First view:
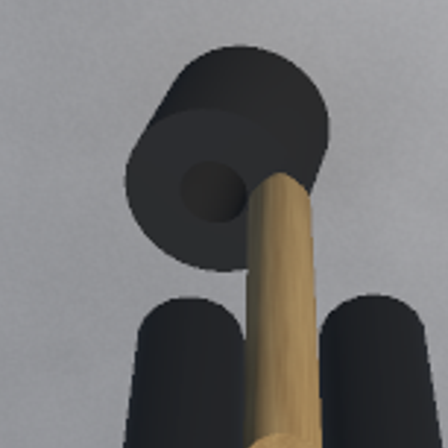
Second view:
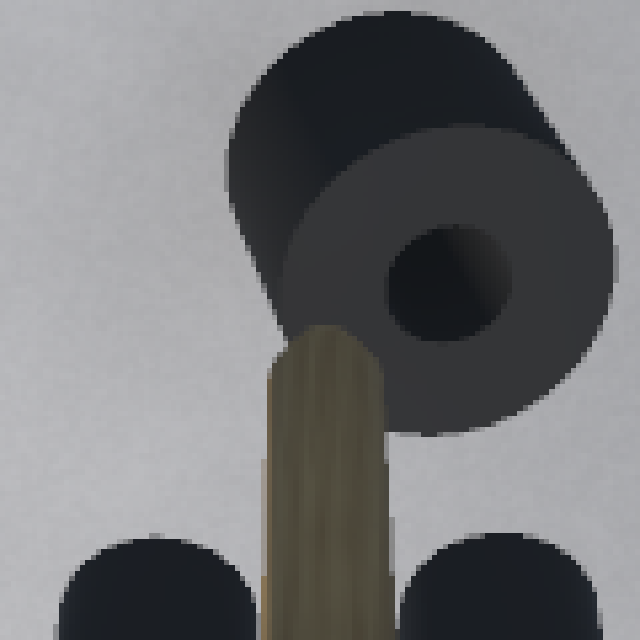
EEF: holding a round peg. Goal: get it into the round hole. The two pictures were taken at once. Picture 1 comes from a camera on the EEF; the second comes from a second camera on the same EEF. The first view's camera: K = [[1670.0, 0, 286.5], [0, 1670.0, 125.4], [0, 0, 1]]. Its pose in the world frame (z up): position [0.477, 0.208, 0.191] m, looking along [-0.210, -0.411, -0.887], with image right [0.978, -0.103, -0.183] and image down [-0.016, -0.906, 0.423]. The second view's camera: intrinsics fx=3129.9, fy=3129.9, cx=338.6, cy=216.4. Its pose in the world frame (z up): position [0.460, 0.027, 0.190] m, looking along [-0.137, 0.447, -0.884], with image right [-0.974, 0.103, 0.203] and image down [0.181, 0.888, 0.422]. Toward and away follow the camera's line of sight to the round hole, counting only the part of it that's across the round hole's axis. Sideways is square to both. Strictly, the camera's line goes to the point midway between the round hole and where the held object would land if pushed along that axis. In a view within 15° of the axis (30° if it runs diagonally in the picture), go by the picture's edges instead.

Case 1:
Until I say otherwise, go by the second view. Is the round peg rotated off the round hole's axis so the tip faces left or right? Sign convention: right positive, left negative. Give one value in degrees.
10

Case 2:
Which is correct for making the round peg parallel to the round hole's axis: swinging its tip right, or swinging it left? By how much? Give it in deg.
Left, 10°
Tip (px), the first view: [279, 188]
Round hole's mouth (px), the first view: [213, 192]
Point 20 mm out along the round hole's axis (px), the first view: [172, 277]
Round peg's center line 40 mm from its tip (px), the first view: [281, 385]
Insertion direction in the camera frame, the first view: [0.18, -0.42, 0.89]
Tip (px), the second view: [325, 352]
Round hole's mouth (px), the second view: [449, 284]
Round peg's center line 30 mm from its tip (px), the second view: [328, 616]
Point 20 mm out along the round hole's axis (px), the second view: [530, 438]
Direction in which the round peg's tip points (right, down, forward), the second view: [-0.01, -0.43, 0.90]
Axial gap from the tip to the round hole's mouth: 3 mm
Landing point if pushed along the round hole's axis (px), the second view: [317, 334]
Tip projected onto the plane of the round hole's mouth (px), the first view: [283, 178]

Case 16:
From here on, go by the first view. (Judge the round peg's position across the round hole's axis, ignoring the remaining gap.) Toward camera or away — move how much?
6 mm away from the camera.

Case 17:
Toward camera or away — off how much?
6 mm toward the camera.
